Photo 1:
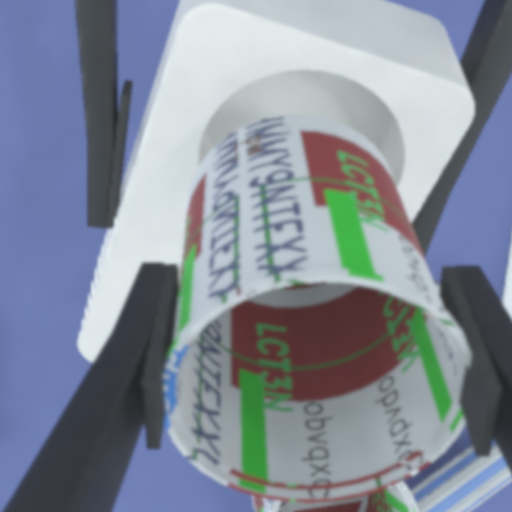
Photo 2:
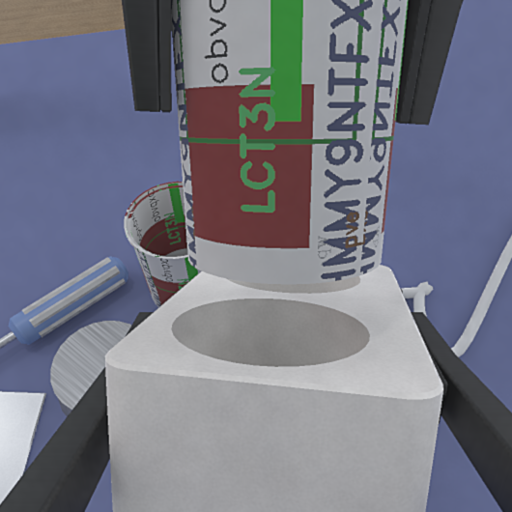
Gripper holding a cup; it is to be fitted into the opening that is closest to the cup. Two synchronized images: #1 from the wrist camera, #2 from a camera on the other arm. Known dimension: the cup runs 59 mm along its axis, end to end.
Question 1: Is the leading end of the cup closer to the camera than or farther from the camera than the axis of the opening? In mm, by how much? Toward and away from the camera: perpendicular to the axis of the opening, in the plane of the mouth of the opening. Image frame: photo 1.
0.0 mm

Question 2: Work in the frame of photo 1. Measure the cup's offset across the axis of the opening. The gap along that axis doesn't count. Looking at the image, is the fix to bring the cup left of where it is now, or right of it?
The fix is to bring it right.

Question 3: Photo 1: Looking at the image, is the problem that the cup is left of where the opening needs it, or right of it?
It's left of it.

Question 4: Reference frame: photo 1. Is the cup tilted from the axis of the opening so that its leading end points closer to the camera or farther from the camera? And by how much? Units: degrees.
Farther, 2.7°
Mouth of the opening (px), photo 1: (300, 163)
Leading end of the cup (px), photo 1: (291, 208)
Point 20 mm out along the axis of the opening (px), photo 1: (303, 212)
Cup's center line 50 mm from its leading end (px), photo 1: (312, 364)
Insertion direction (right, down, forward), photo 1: [0.05, -0.61, 0.79]
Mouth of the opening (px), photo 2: (270, 326)
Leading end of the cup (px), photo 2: (283, 254)
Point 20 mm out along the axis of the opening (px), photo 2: (273, 246)
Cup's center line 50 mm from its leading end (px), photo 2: (287, 21)
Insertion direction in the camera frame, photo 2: [-0.03, 0.96, 0.27]
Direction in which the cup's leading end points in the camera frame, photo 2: [0.01, 0.95, 0.32]
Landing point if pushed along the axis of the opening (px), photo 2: (280, 325)
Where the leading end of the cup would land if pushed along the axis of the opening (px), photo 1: (289, 164)

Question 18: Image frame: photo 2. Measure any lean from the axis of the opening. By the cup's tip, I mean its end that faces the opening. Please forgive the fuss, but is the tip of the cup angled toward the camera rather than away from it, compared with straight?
No

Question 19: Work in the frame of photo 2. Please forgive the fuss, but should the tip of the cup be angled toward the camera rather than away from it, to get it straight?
Yes
